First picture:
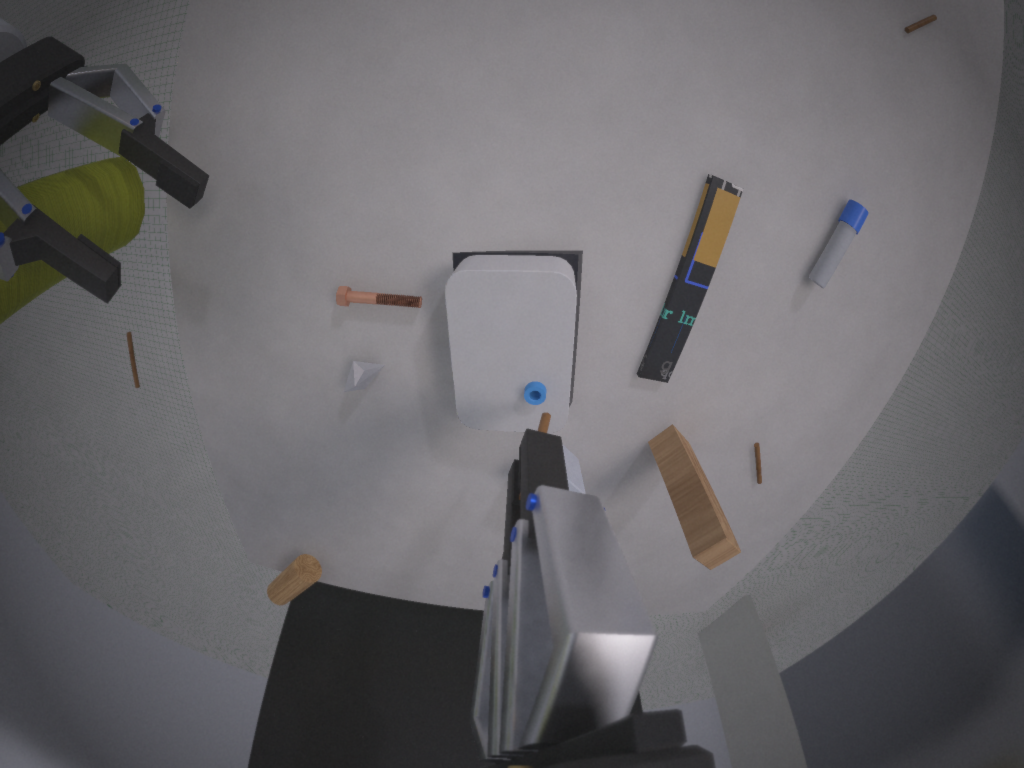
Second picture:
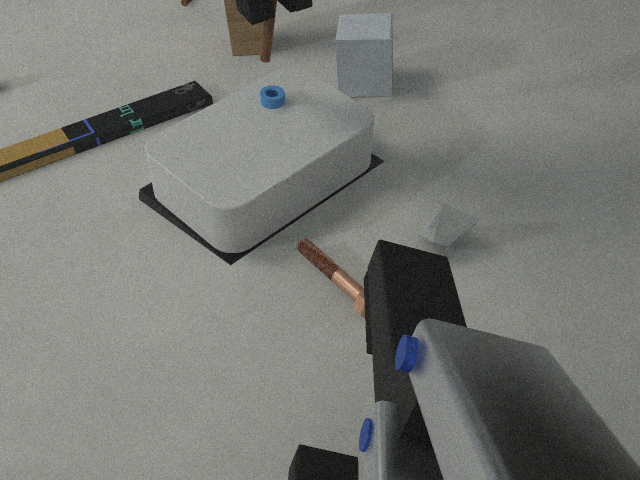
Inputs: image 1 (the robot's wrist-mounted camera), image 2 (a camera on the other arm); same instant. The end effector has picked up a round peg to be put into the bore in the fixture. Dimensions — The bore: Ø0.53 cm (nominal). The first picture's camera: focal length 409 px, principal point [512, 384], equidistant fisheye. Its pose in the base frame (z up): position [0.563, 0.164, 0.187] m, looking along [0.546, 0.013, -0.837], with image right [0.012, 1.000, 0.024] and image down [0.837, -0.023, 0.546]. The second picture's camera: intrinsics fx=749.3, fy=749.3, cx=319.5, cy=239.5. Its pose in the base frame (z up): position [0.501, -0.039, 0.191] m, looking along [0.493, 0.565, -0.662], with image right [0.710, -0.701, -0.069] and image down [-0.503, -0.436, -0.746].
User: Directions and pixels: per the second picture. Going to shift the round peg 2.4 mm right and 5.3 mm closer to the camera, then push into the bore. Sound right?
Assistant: No. Swing the round peg's back end 7° left and 4° farther from the camera, pivoting on its leading end. Then make that move, and push it straight in.
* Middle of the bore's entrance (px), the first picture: [535, 396]
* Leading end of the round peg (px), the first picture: [546, 416]
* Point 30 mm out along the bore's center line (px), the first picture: [531, 438]
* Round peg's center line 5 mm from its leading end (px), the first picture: [544, 423]
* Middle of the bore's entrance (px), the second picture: [272, 92]
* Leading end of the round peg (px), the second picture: [265, 59]
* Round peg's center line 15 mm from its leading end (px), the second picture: [268, 27]
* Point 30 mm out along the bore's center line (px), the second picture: [270, 27]
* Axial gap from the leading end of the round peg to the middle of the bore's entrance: 12.5 mm
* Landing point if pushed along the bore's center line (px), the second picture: [266, 85]
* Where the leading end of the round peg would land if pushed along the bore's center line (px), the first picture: [547, 399]

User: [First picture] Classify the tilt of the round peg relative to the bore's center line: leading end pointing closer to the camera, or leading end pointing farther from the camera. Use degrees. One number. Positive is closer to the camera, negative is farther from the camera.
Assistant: 3
